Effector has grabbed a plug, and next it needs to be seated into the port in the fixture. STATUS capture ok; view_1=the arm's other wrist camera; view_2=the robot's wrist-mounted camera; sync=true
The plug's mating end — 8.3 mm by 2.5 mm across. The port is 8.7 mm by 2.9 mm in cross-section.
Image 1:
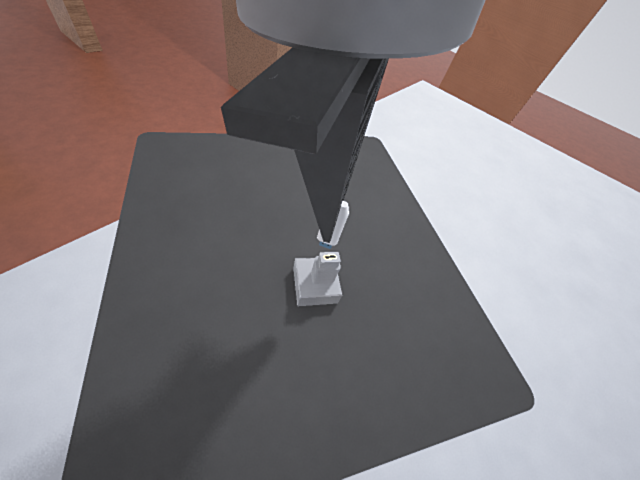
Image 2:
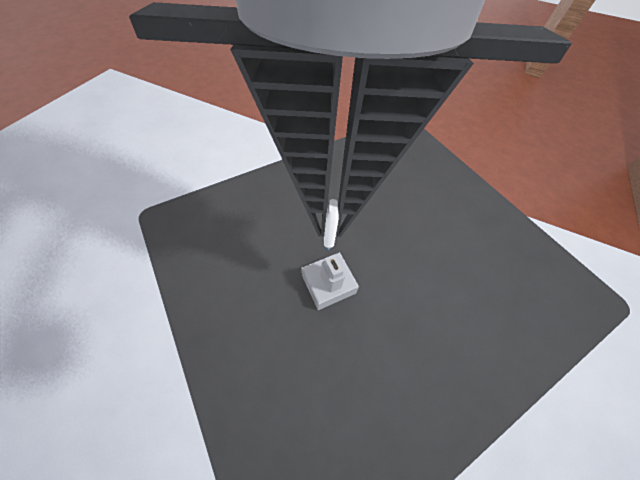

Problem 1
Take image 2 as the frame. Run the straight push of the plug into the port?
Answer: No. Turn the plug 26° anticlockwise, as seen from its top. Move the plug 6 mm to the right and 5 mm nearer to the camera. Then slide it straight in.
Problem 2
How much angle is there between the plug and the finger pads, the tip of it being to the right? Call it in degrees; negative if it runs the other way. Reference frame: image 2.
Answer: 0
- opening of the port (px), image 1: (330, 257)
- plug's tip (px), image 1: (325, 246)
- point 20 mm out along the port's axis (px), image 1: (336, 240)
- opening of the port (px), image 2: (334, 264)
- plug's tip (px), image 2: (328, 244)
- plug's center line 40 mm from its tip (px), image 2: (333, 206)
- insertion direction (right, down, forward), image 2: [-0.04, 0.52, 0.85]
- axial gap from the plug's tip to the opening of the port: 18 mm
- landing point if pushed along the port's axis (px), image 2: (326, 256)
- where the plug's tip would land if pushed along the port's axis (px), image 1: (320, 260)
